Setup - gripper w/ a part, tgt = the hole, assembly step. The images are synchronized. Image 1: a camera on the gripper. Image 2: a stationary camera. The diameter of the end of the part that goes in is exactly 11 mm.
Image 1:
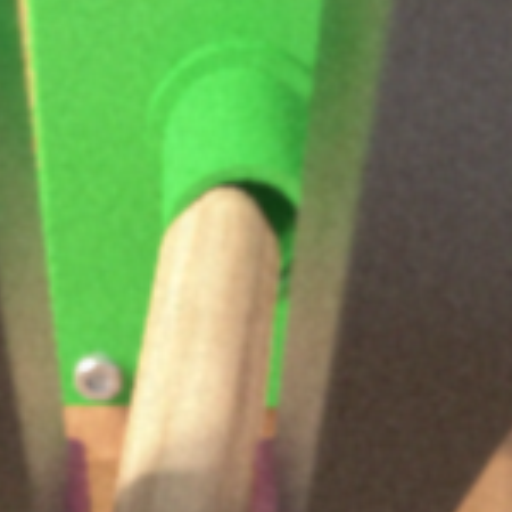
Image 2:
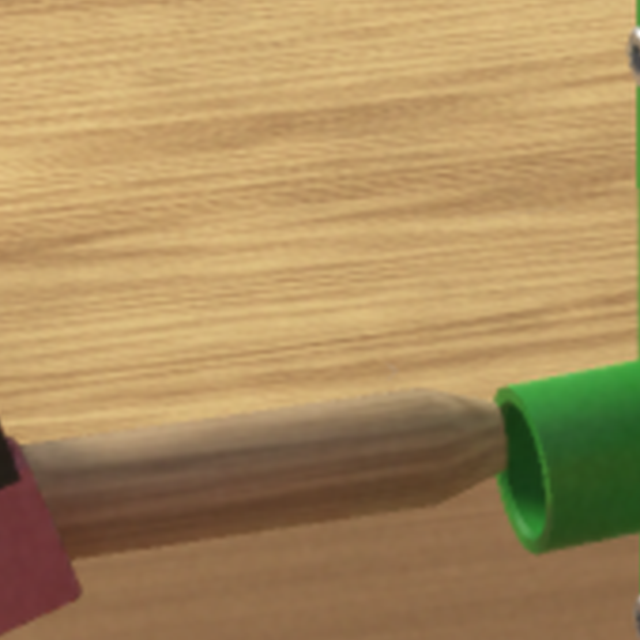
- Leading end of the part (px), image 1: [226, 221]
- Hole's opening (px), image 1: [243, 241]
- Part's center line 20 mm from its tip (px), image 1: [208, 345]
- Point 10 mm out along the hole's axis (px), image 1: [246, 300]
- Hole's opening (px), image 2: [520, 470]
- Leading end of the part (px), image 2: [497, 436]
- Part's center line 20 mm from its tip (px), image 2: [285, 467]
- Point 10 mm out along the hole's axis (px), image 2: [418, 491]
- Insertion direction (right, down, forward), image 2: [0.94, -0.18, 0.29]
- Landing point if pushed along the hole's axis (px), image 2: [512, 433]
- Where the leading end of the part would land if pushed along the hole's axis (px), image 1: [225, 213]
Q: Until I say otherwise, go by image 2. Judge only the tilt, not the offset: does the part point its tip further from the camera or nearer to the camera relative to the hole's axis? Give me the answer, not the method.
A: Nearer
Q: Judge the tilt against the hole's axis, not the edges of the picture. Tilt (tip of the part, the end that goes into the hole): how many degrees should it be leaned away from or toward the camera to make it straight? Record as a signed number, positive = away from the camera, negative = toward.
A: 4.8°
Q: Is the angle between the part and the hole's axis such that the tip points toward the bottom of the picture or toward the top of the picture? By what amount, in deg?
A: 2.9° down
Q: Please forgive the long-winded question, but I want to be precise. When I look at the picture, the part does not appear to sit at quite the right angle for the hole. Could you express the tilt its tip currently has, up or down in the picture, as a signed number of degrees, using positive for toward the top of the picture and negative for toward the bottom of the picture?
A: -2.9°
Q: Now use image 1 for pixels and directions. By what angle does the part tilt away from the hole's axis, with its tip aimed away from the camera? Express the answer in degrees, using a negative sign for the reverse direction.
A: +0.6
